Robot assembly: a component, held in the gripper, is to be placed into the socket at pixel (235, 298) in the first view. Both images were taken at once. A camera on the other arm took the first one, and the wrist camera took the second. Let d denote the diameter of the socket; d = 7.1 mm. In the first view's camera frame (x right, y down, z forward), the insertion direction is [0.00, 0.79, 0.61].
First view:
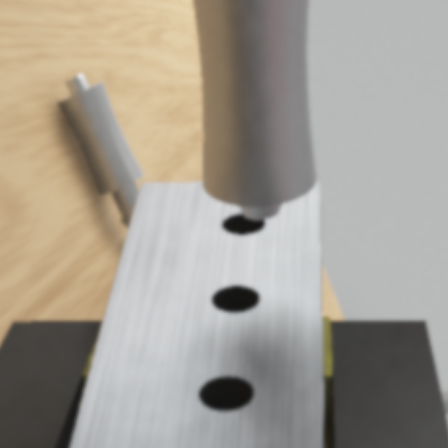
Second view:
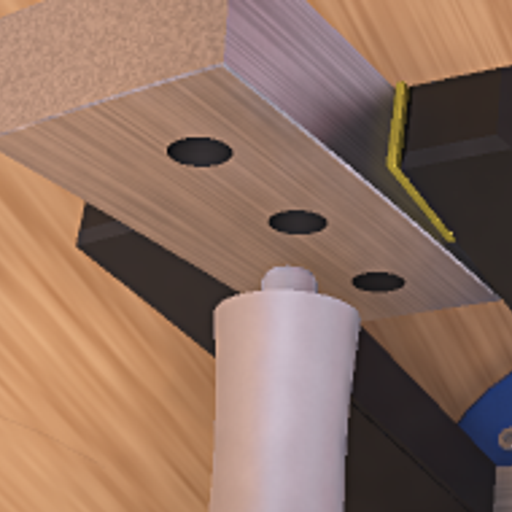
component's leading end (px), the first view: [261, 210]
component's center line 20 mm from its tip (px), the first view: [254, 81]
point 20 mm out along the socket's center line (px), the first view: [229, 174]
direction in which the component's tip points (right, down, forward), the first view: [0.02, 0.80, 0.60]
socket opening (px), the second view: [297, 222]
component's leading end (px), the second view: [290, 275]
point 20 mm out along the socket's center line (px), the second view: [291, 378]
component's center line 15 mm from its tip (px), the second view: [282, 401]
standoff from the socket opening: 10.3 mm
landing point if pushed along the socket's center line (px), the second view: [293, 193]
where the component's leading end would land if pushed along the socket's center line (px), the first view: [262, 271]

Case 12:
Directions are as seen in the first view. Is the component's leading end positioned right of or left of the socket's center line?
right

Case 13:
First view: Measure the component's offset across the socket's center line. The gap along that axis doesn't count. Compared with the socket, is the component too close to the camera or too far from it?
Too far

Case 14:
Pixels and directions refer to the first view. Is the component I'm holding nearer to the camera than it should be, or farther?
It's farther than it should be.

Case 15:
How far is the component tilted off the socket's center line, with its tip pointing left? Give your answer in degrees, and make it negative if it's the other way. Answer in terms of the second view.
-1.2
